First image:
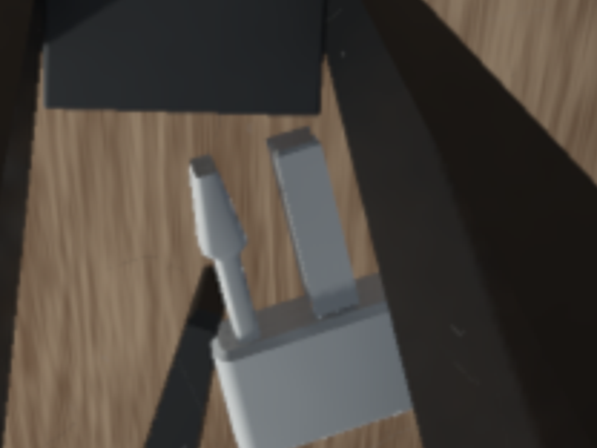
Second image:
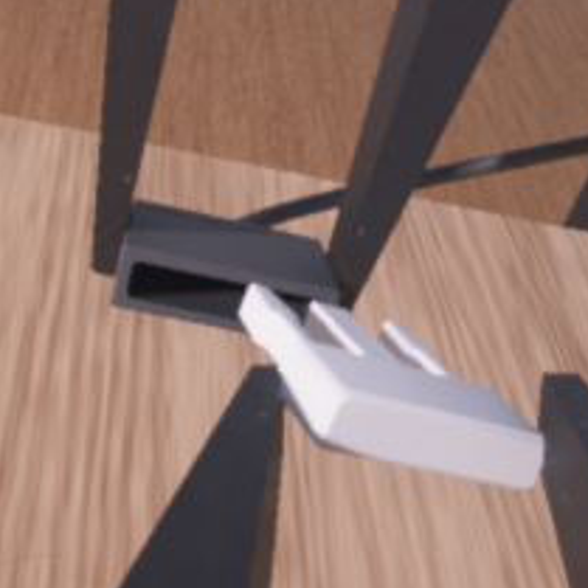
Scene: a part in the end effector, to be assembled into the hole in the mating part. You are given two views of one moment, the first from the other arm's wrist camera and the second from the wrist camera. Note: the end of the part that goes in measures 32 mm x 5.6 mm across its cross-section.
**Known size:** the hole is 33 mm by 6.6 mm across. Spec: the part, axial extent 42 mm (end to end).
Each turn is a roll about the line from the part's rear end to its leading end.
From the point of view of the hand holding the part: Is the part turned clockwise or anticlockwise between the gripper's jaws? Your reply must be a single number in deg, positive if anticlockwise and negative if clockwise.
-22.8

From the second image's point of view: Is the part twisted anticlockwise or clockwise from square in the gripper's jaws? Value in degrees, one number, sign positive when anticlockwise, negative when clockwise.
-22.8
